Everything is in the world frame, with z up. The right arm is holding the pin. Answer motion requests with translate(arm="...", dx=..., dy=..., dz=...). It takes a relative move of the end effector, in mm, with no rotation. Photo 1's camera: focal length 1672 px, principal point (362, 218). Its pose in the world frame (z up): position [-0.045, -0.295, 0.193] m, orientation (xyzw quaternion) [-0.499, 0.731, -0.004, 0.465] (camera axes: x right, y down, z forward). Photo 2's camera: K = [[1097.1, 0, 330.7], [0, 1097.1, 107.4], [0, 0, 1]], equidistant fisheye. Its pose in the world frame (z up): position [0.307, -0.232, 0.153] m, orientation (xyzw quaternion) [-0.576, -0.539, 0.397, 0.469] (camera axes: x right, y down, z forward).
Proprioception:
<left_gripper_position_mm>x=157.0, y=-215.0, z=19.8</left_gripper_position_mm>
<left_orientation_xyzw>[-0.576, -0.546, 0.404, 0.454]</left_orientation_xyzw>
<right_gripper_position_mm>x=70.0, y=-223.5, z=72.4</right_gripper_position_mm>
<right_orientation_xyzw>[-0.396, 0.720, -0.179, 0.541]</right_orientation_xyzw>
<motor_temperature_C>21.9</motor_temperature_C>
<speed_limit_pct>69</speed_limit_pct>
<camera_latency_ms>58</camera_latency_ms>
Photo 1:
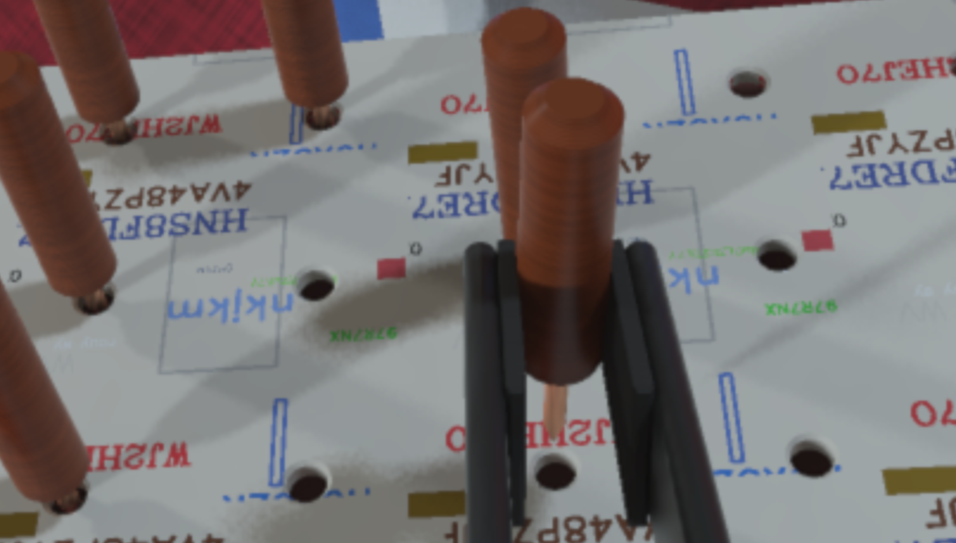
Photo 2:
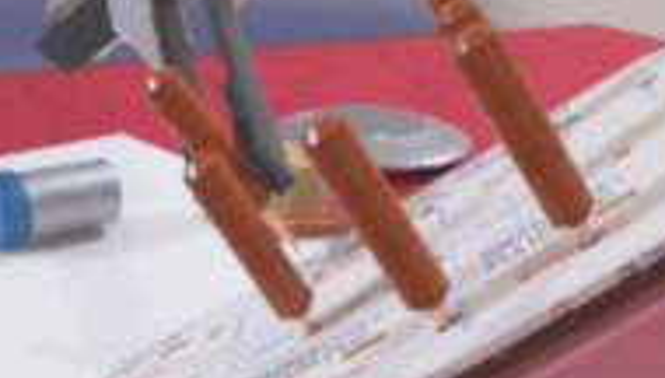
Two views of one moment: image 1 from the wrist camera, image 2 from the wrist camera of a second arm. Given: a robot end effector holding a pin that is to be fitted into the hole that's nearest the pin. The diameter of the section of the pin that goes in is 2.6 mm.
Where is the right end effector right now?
x=70.0, y=-223.5, z=72.4
